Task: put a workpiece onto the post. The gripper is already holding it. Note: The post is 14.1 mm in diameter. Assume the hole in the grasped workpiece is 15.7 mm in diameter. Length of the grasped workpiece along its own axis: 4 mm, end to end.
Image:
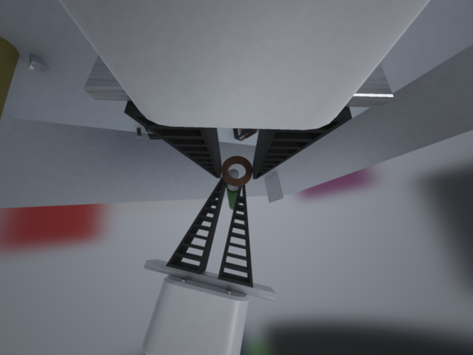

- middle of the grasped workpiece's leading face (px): [236, 171]
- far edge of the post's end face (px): [233, 168]
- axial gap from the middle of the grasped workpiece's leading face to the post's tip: 5.3 mm
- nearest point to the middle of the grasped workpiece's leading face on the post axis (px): [233, 171]
